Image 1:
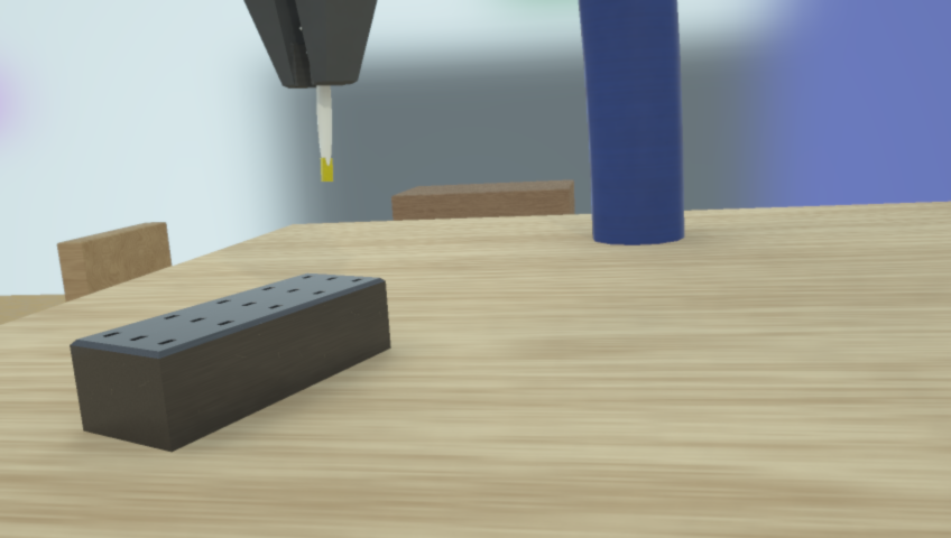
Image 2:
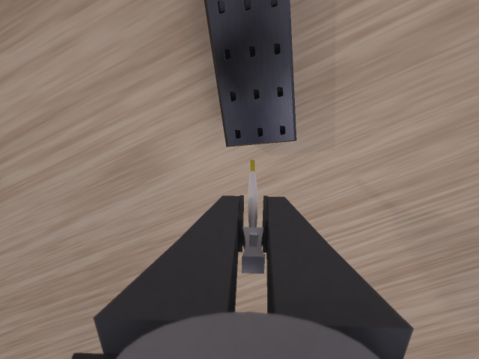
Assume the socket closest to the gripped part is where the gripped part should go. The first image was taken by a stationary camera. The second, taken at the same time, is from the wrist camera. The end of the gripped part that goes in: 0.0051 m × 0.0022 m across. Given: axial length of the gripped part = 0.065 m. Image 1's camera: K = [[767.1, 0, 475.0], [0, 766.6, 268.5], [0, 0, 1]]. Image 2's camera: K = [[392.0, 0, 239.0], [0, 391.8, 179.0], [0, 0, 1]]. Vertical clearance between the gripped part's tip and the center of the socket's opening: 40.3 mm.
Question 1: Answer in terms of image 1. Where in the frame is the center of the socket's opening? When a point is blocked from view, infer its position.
(331, 278)
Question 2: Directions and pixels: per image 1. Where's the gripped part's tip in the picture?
(326, 181)
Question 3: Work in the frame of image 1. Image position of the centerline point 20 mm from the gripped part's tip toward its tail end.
(325, 131)
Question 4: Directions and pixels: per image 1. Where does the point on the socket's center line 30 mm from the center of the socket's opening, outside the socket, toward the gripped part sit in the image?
(325, 206)
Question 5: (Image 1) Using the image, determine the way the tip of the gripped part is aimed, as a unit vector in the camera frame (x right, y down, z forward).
[0.02, 0.99, 0.10]
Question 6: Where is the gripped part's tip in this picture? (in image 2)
(252, 163)
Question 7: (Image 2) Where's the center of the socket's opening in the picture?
(260, 132)
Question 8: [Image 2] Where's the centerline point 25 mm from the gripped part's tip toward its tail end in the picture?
(252, 195)
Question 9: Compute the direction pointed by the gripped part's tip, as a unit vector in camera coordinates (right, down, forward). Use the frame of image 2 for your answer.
[0.02, -0.60, 0.80]
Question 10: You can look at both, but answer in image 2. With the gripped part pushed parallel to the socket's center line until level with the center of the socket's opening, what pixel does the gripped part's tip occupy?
(253, 129)
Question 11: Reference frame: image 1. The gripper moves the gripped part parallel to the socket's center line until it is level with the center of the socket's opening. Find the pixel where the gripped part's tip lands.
(335, 279)
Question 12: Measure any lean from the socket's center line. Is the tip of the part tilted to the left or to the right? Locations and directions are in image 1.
The tip is tilted to the left.
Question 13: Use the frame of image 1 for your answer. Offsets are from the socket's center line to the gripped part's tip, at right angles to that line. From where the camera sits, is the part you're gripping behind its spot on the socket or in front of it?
In front
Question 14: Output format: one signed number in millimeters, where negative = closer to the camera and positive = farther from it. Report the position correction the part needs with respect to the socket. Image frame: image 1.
4.0
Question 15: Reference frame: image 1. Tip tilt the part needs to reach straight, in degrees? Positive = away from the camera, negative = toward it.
+4°
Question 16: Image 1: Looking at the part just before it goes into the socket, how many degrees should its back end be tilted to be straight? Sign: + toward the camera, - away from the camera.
+4°
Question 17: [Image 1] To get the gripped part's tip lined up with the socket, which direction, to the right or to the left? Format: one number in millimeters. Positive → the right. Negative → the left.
-1.6
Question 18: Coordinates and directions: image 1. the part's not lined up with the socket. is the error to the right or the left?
to the right
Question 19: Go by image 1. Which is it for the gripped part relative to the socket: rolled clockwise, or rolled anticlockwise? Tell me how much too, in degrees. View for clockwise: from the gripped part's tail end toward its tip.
Unclear from this view: probably between 14° clockwise and 14° anticlockwise. A closer look or another angle would help.
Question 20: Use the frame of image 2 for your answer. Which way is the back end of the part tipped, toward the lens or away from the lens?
Away from the lens
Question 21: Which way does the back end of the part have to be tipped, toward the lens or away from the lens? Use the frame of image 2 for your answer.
Toward the lens
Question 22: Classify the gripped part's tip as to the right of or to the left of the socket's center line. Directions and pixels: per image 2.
Left
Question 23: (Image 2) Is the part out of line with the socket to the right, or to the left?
left
